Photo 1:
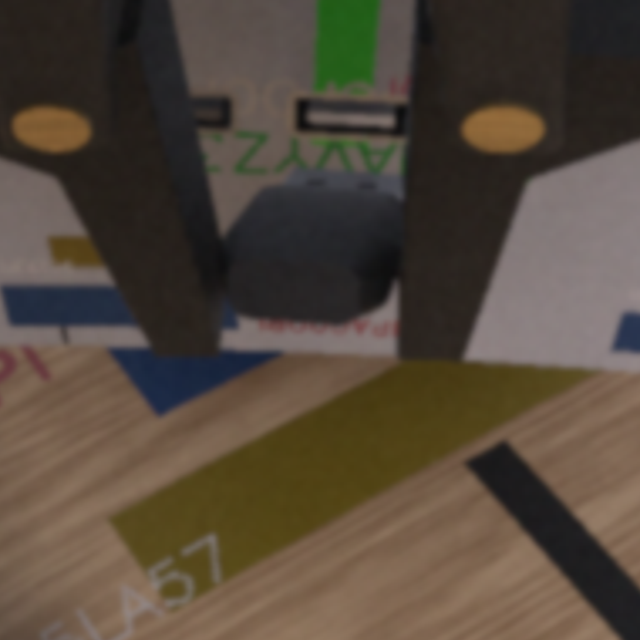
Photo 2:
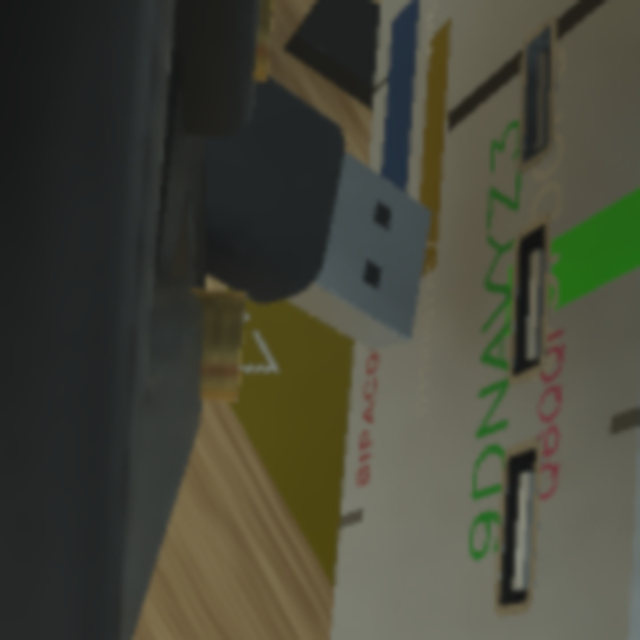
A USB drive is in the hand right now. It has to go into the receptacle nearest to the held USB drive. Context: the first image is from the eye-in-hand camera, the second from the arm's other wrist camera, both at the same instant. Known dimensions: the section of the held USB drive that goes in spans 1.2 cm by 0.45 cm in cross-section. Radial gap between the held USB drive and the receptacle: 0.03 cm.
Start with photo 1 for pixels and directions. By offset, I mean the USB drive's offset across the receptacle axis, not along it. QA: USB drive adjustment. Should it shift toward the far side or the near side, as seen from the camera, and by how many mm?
Near side, 1.2 mm

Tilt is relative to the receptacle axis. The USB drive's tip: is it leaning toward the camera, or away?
away

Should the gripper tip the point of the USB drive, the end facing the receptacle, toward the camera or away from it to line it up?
Toward the camera

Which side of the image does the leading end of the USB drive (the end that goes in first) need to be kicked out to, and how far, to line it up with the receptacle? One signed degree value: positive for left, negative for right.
8°
